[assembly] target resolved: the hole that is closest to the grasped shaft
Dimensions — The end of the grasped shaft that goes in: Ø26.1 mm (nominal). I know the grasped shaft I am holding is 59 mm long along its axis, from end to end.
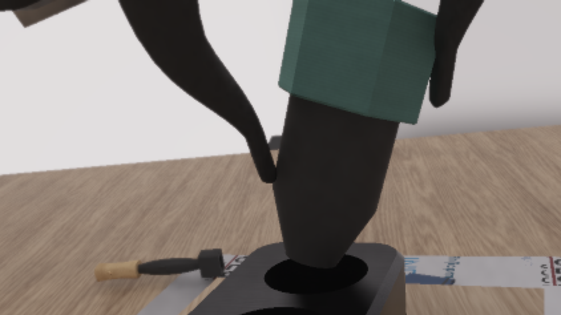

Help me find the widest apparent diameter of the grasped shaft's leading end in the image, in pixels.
52
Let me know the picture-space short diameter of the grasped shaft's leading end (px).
15
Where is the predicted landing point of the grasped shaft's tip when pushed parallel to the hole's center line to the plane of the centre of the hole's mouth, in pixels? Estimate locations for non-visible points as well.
(312, 266)
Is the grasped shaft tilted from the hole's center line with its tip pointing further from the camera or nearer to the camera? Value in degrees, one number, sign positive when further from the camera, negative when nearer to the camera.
-3.5
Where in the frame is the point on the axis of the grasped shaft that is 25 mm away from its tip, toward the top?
(333, 159)
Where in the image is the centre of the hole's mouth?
(316, 272)
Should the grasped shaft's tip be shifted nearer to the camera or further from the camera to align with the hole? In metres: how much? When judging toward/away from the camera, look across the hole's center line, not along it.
0.0038 m nearer
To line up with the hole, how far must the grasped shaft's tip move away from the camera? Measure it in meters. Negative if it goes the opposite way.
-0.0038
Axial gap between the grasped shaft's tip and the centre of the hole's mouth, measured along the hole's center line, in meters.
0.0023 m
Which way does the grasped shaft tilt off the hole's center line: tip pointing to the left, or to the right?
Left
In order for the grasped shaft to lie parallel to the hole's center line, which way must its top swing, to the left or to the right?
Left
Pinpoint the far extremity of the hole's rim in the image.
(313, 253)
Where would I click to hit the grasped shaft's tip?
(311, 258)
